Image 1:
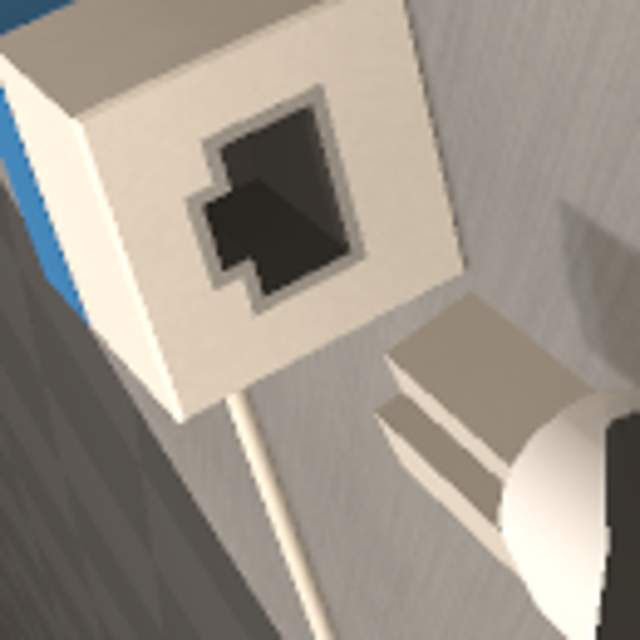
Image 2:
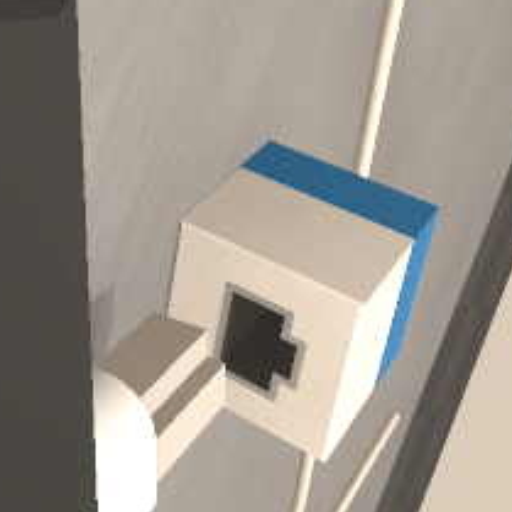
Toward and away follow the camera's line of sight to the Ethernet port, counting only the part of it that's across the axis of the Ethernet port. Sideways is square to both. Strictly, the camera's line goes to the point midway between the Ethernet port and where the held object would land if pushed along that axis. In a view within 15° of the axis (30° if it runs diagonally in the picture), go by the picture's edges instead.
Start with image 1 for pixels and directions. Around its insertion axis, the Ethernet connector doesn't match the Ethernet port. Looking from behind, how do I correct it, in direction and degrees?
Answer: Clockwise by 10°

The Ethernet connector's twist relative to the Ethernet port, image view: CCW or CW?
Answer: CCW

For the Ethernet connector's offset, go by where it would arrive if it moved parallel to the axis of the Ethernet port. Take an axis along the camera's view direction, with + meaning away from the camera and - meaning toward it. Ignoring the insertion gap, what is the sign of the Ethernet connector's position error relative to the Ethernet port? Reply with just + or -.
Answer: +

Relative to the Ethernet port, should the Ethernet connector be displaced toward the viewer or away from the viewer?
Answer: Toward the viewer

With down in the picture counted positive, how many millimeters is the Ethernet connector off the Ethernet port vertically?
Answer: 2.2 mm

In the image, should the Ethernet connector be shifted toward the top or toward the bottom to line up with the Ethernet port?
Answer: Toward the top

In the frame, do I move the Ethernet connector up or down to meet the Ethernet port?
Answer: up
